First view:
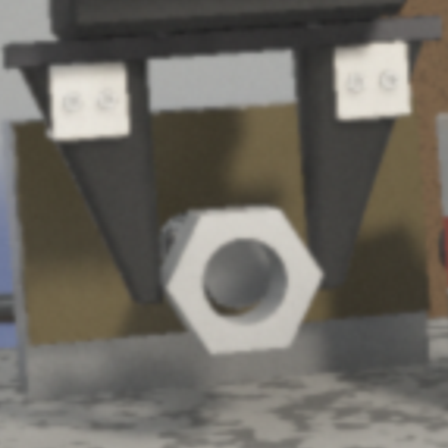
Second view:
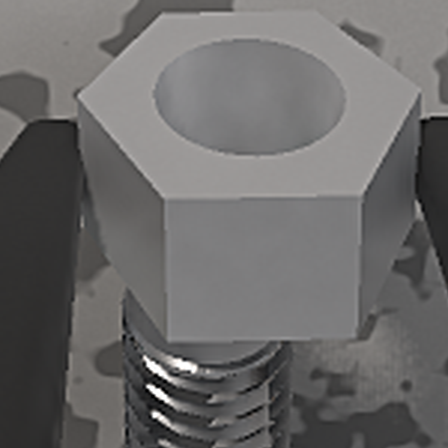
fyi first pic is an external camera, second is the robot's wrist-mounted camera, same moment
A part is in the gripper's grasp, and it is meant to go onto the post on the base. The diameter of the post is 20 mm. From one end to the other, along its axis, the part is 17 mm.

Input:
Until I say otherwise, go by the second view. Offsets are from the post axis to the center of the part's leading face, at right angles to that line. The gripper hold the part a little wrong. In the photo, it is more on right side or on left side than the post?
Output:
Right side

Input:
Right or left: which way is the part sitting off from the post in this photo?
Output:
right

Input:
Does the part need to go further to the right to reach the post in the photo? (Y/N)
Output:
N
